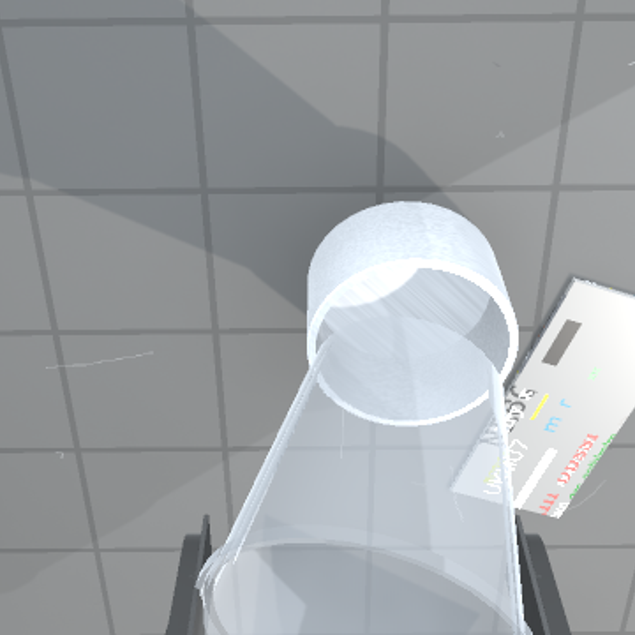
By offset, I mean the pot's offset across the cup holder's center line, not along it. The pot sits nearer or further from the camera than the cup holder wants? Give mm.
Further, 1.6 mm.
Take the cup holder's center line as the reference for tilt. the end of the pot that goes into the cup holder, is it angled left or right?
right
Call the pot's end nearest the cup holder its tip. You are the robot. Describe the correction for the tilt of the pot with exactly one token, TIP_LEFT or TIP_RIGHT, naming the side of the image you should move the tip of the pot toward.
TIP_LEFT
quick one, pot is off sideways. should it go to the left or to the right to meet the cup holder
to the right
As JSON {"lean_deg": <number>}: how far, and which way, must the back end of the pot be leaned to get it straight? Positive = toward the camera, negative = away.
{"lean_deg": 3.9}
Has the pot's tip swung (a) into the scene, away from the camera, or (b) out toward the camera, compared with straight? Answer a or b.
b
